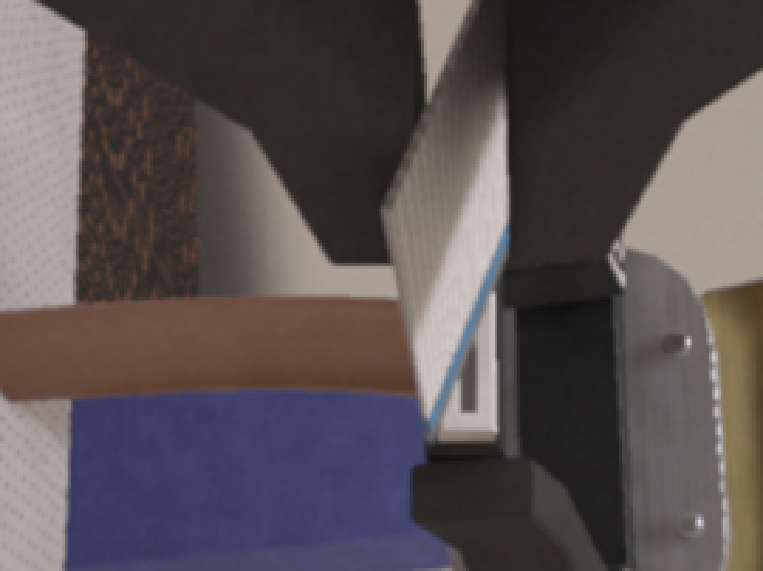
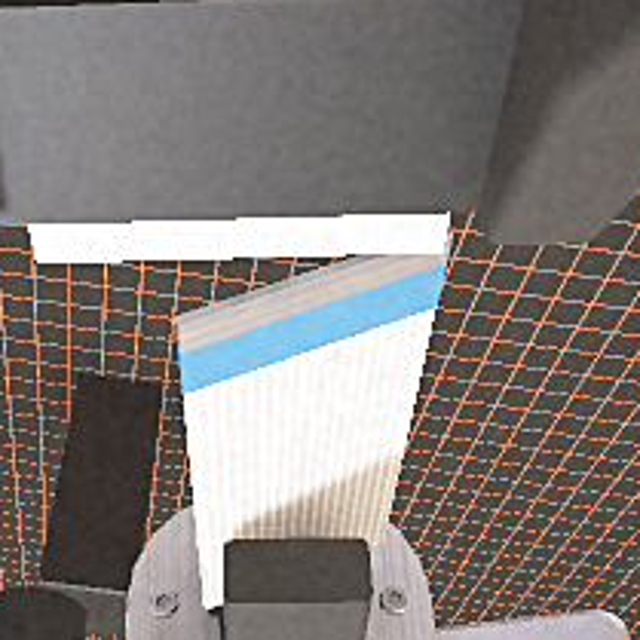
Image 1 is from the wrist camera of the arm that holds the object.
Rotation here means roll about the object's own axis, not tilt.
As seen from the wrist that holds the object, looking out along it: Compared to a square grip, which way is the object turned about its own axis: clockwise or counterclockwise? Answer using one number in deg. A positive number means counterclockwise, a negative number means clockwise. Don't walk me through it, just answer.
-21.3
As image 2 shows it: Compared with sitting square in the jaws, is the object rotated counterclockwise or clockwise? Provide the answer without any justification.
Counterclockwise
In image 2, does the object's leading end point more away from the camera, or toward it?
Toward
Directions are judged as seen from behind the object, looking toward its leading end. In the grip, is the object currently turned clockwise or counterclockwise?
Clockwise
